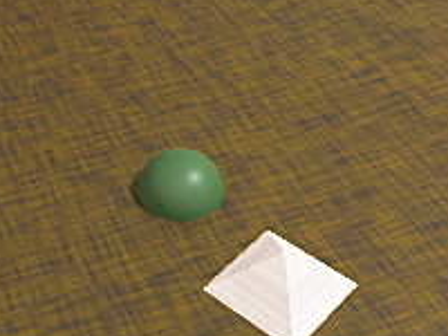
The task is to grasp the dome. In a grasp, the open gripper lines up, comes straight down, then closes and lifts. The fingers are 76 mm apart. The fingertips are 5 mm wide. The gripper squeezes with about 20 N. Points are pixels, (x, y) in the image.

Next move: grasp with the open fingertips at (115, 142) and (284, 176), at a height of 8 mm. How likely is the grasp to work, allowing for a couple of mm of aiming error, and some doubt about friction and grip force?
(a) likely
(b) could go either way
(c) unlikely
c
